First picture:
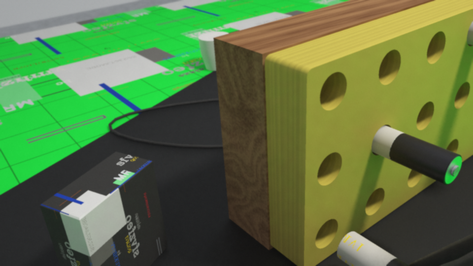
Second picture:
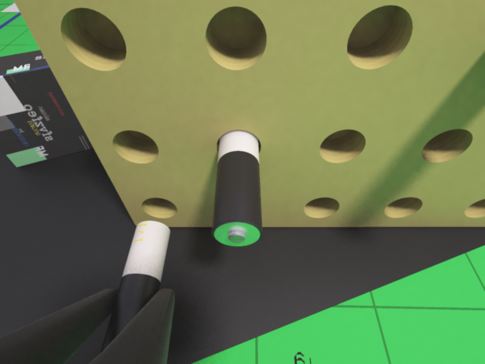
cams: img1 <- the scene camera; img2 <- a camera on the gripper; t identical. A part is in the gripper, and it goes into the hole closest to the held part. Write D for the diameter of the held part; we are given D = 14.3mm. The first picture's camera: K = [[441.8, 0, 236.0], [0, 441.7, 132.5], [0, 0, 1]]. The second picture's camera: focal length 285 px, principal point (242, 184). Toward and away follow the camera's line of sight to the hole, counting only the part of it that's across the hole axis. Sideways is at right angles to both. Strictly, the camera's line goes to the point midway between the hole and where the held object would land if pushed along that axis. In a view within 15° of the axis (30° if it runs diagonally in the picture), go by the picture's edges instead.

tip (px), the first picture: (346, 244)
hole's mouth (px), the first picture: (326, 233)
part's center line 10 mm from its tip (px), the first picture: (364, 256)
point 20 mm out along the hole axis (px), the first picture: (360, 256)
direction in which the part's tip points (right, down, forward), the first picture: [-0.61, -0.34, 0.71]
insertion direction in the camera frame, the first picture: [-0.61, -0.34, 0.71]
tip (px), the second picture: (153, 229)
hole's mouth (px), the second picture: (159, 208)
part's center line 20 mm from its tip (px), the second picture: (143, 273)
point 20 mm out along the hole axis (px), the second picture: (150, 247)
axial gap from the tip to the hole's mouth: 12.0 mm
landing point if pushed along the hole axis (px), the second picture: (159, 206)
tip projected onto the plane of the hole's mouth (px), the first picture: (327, 231)

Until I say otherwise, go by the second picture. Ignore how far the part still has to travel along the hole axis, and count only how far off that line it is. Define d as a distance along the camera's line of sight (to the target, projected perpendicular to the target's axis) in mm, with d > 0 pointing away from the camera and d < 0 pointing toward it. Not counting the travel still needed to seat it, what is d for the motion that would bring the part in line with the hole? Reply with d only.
1.2

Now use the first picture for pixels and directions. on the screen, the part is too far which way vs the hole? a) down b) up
b
